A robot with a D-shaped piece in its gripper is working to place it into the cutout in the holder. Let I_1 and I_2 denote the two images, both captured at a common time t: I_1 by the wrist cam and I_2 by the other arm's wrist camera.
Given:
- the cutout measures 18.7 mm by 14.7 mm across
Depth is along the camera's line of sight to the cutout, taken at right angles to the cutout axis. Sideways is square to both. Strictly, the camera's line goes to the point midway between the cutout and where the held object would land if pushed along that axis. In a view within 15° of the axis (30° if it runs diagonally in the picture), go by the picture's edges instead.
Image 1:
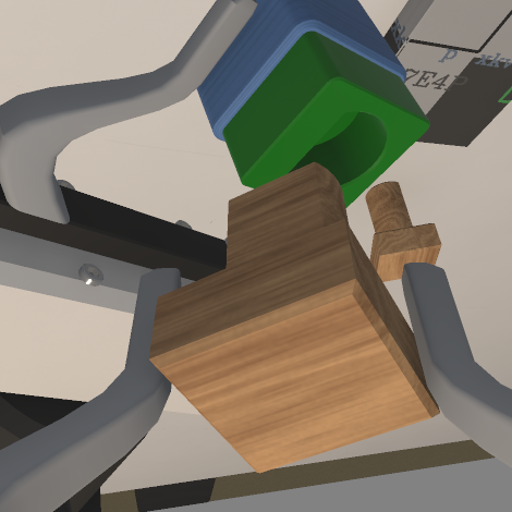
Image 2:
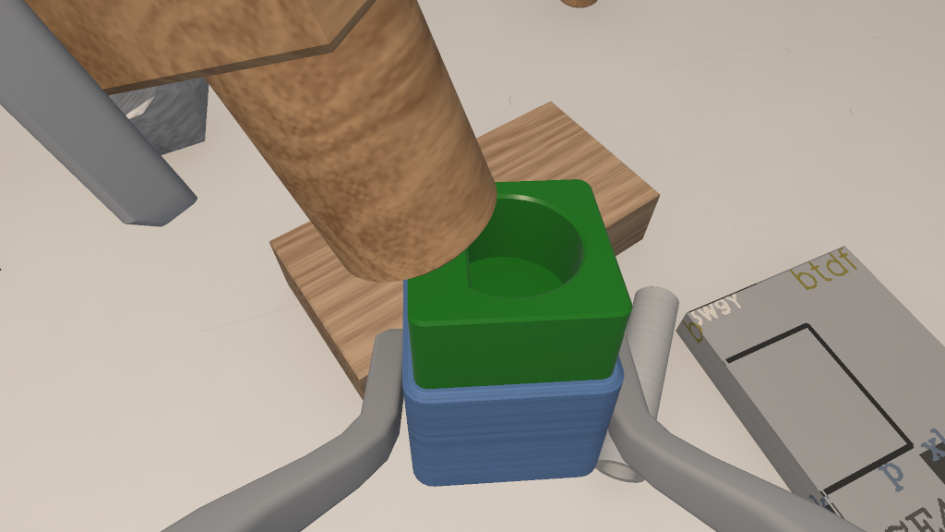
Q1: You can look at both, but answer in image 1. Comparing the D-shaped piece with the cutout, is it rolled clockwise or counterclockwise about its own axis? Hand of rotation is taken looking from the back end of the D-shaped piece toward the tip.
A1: Clockwise
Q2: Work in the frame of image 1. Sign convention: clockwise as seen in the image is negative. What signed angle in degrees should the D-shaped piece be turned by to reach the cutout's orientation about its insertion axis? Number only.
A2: 25
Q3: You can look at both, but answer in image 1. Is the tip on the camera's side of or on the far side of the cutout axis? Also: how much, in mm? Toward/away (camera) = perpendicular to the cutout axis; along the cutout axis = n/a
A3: 6.3 mm to the camera's side
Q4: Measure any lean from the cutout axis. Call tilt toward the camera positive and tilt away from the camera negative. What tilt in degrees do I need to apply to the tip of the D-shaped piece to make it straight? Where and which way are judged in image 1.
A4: +18°
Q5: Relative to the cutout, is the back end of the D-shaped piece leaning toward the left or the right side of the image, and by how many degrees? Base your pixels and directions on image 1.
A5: Toward the left side, 10 degrees
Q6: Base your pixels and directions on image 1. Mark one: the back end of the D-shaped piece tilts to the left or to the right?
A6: left
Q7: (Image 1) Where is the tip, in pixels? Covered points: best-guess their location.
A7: [285, 201]
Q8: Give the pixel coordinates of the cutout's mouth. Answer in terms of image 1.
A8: [337, 154]
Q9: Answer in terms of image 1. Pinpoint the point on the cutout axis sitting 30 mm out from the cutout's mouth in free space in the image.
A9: [411, 294]
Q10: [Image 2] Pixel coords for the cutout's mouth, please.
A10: [509, 241]
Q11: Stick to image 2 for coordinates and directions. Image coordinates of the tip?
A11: [418, 221]
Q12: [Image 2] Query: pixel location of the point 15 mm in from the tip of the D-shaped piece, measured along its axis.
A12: [352, 105]
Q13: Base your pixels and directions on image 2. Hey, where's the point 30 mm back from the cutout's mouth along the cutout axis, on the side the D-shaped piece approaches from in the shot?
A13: [527, 0]
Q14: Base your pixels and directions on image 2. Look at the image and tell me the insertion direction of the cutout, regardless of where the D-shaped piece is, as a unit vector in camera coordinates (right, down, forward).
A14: [-0.01, 0.71, 0.70]
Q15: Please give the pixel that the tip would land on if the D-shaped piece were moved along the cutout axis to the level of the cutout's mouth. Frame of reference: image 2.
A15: [422, 281]
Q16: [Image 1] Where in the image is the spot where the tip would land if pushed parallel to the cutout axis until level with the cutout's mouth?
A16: [268, 161]
